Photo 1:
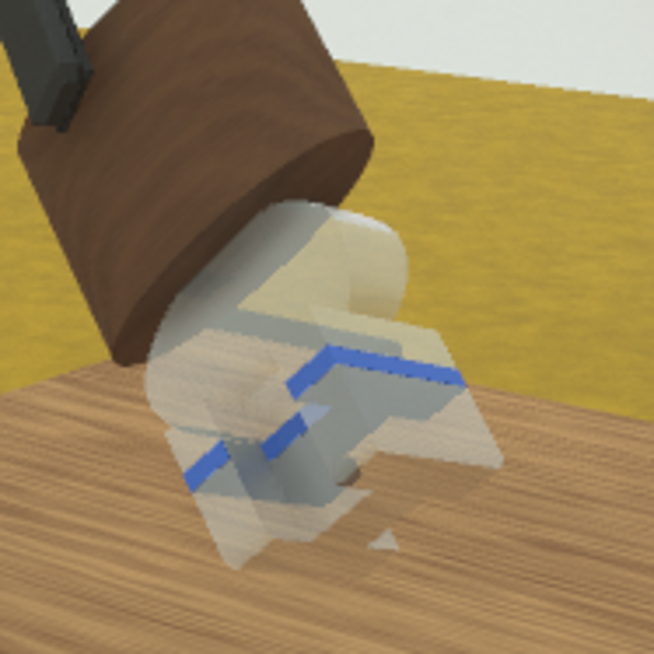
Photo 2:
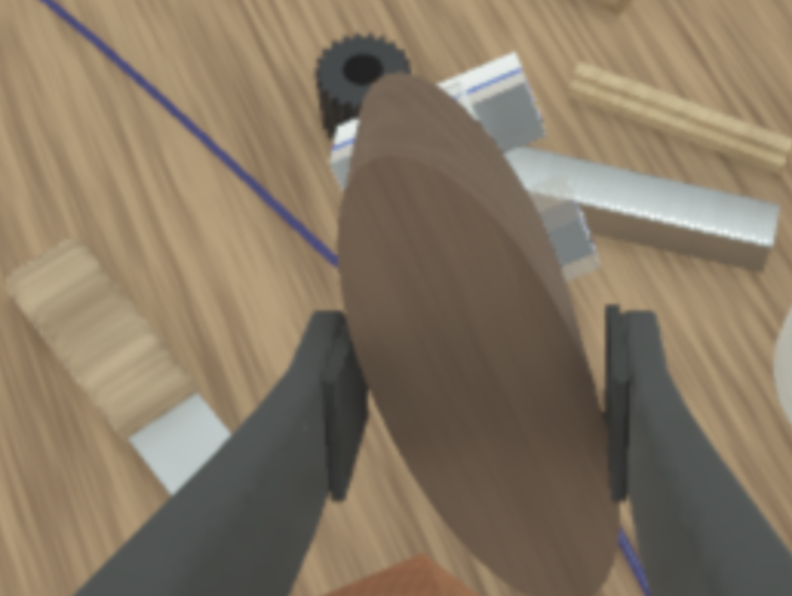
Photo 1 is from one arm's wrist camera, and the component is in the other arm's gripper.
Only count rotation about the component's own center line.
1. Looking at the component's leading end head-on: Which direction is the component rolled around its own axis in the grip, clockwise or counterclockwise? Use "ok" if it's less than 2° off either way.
Clockwise
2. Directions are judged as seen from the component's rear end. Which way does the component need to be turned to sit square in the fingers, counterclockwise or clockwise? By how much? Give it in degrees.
22° clockwise
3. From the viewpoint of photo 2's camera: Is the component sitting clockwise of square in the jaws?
No
